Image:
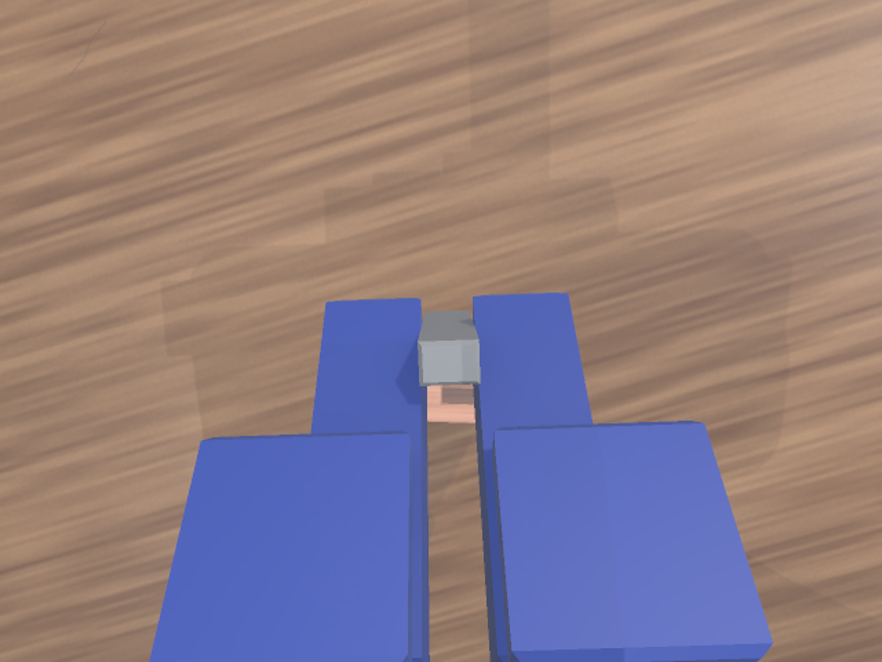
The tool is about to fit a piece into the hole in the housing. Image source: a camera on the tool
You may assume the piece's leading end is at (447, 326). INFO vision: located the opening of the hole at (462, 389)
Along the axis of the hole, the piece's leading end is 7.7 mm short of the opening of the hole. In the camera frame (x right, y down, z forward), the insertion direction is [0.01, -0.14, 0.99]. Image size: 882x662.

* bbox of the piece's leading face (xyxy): [428, 312, 466, 339]
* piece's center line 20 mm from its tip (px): (448, 344)
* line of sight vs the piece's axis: 8°
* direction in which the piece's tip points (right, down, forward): [0.01, -0.14, 0.99]
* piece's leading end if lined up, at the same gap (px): (463, 399)
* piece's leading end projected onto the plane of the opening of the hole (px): (447, 320)
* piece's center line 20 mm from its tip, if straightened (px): (448, 344)

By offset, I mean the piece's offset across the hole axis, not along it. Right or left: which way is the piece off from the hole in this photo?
It's off to the left.

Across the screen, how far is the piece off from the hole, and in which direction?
2.8 mm to the left

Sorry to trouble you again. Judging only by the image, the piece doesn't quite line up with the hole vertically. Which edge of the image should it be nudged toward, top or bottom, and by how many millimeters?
Bottom, 13.0 mm

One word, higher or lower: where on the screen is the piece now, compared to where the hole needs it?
higher

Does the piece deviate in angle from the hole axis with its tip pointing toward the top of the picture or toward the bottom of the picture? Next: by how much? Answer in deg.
0°

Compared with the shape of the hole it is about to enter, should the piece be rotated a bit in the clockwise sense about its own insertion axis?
Yes

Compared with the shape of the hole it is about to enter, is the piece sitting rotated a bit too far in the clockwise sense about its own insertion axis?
No
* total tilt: 0°
